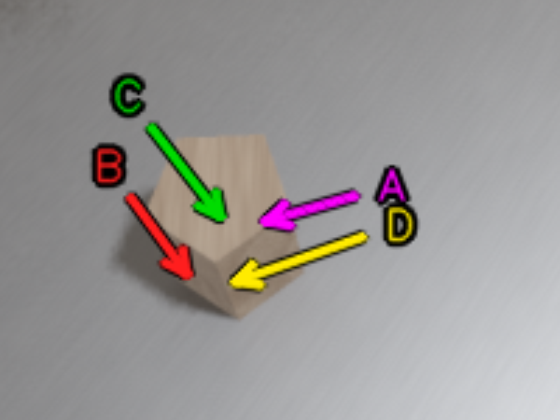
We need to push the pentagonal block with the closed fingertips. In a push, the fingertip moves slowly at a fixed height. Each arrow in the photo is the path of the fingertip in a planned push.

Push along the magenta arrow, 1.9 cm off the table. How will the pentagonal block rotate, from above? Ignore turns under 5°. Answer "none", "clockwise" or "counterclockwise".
none
